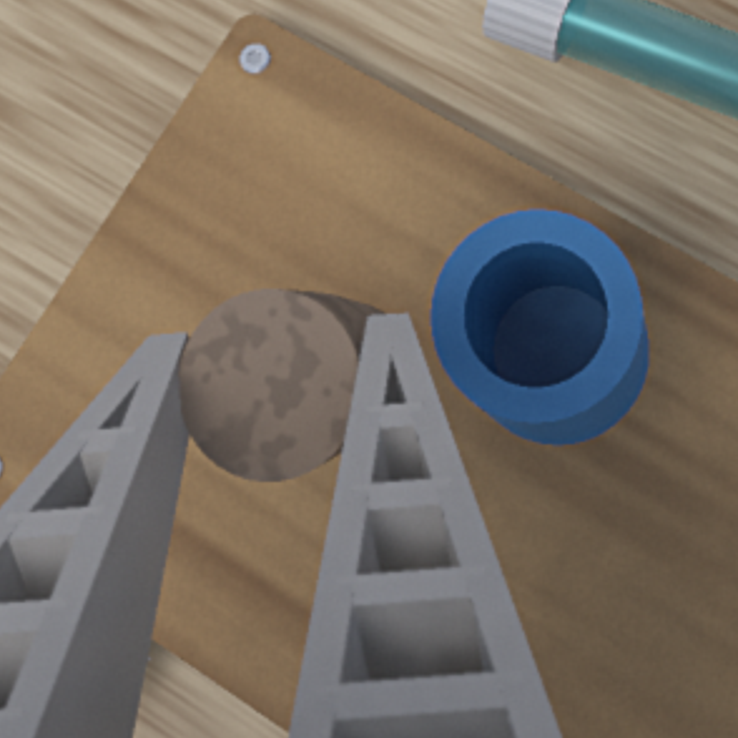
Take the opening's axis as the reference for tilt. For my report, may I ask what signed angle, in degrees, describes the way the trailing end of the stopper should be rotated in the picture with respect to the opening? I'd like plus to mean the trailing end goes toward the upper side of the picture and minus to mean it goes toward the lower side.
+10°

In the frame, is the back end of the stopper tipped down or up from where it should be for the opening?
down

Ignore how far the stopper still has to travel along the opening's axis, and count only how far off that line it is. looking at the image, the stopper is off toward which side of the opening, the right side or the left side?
the left side

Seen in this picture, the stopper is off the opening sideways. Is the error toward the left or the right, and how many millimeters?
Toward the left, 18 mm

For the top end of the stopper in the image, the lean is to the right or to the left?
left

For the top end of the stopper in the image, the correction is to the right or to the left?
right

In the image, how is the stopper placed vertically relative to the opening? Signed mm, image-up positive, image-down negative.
-6 mm
